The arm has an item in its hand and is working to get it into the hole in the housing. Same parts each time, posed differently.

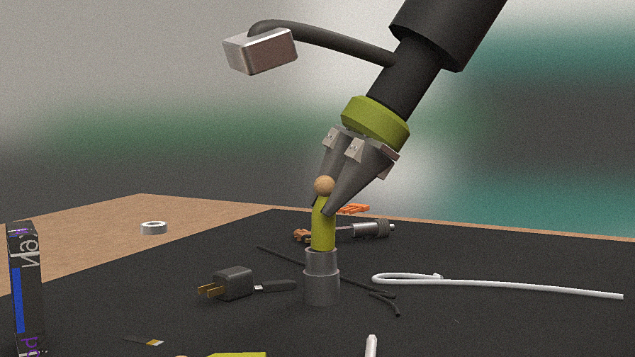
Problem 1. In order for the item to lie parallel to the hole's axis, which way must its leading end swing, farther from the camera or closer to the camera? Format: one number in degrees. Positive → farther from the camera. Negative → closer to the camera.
-5
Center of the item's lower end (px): x=322, y=247
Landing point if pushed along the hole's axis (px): x=322, y=250
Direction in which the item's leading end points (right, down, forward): [-0.03, 0.97, 0.24]

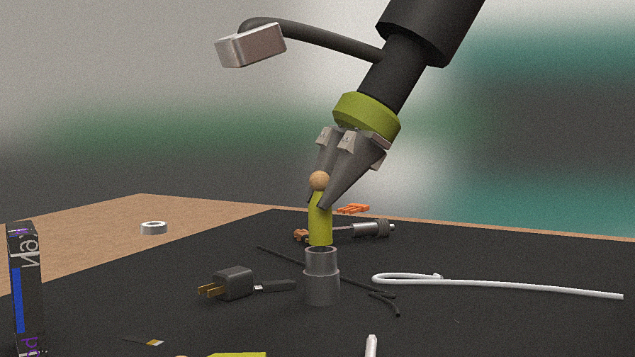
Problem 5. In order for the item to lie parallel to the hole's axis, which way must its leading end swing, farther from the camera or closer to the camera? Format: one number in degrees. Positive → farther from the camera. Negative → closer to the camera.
0
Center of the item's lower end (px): x=320, y=243
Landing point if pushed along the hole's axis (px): x=320, y=249
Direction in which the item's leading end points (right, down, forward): [0.02, 0.99, 0.15]

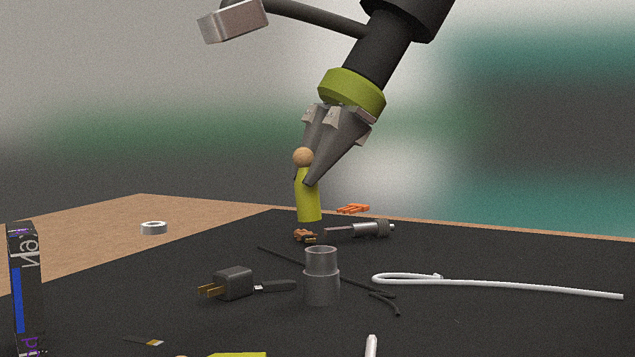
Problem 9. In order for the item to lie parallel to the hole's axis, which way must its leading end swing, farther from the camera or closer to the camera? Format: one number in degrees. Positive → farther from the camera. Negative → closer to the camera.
2
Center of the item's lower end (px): x=309, y=220
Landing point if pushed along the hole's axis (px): x=310, y=249
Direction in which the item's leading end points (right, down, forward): [0.10, 0.99, 0.11]

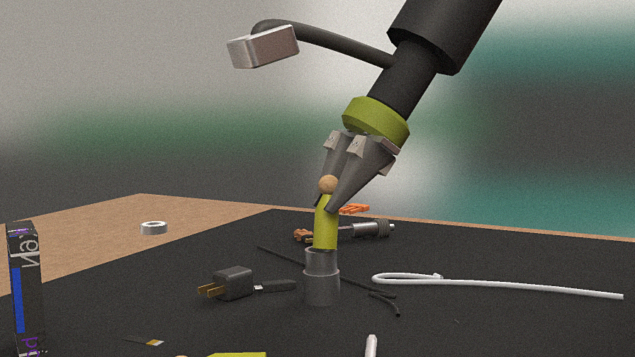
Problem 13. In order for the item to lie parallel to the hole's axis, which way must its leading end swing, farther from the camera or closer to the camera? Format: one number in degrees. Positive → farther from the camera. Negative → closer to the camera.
11
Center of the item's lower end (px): x=324, y=248
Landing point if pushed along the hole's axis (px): x=324, y=251
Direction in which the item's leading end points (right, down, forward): [-0.07, 1.00, -0.04]

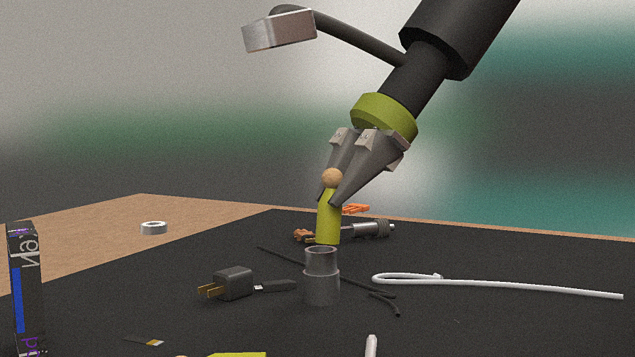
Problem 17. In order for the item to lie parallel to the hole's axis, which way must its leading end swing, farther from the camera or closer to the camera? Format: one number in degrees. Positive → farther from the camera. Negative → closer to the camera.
5
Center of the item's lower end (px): x=327, y=243
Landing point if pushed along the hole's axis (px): x=327, y=253
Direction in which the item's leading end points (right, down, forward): [-0.08, 1.00, 0.06]

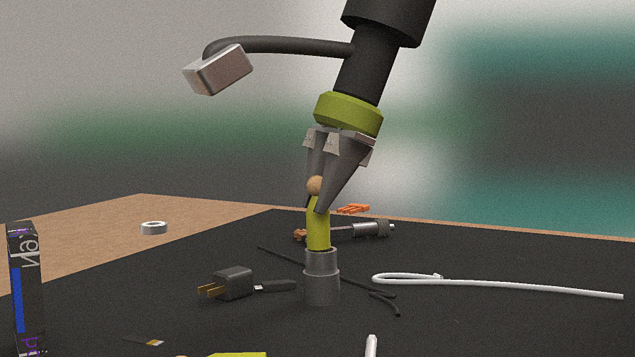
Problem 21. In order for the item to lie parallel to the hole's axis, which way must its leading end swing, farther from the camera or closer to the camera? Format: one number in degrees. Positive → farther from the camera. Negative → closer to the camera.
1
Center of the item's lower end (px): x=318, y=248
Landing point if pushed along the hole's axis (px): x=318, y=248
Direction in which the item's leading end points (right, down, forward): [0.02, 0.99, 0.14]

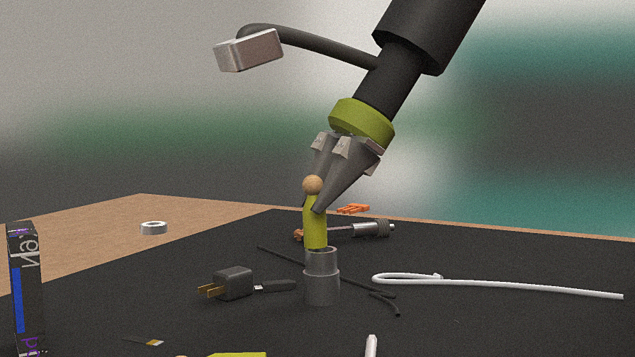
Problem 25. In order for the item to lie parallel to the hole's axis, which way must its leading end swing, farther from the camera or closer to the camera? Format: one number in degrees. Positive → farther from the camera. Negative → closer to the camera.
-1
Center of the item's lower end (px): x=315, y=246
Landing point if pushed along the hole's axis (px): x=315, y=246
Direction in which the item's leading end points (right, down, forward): [0.05, 0.98, 0.17]

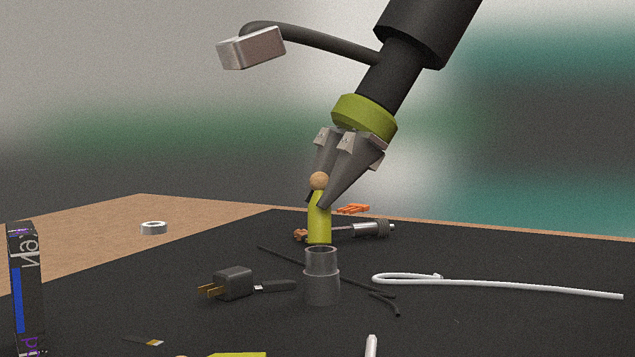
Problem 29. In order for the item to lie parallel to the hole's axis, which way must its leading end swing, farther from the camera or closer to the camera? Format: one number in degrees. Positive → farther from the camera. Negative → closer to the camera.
18
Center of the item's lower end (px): x=319, y=243
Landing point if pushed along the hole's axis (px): x=319, y=248
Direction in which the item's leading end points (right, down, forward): [0.00, 0.99, -0.16]
